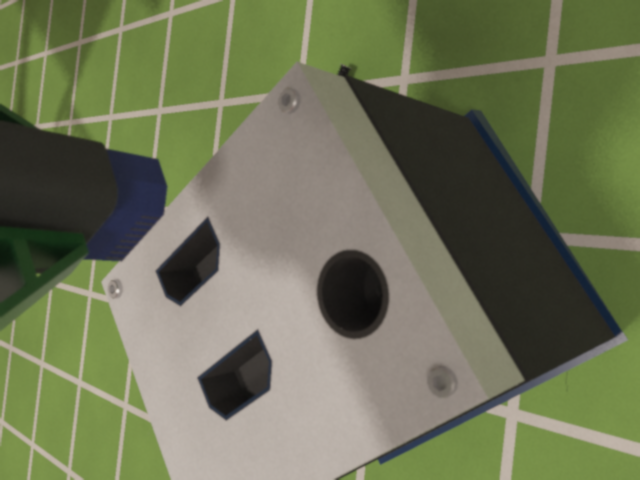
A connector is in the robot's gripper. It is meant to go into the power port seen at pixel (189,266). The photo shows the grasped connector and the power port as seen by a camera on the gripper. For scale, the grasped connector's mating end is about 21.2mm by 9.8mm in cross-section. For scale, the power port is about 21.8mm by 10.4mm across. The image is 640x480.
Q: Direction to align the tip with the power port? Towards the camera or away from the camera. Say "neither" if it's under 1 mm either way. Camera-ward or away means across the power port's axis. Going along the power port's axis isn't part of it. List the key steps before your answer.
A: Tip at (136, 216), power port at (189, 266)
Gap along the axis ≈ 26.4 mm
Pushed straight in, it lands at (244, 220)
Its miss has a component of 54.8 px towards the camera
Scale that way ≈ 3.0 px/mm
Offset = 54.8 / 3.0 = 18.3 mm
=> away
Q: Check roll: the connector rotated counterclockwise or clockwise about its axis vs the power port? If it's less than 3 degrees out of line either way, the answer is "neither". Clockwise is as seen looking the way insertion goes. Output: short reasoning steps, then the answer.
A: Across its tip, its midline runs from (130, 194) to (143, 239)
Matched to the power port, that would run from (130, 194) to (143, 239)
So it's rolled about 0°
=> neither
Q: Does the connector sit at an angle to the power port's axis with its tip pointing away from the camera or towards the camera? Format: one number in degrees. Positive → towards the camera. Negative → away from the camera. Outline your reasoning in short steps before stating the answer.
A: Tip at (136, 216)
20 mm back along its center line: (21, 203)
If it were straight, that would be at (23, 213)
The difference has a component of 2.7 px away from the camera
At about 3.04 px/mm, that's 2.7 / 3.04 = 0.9 mm
Its back end leans asin(0.9 / 20) = 3° that way, so its tip points towards the camera
=> 3
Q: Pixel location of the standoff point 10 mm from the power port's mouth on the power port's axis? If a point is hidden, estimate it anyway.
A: (153, 268)
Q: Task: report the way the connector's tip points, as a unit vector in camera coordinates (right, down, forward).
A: [0.66, 0.07, 0.74]
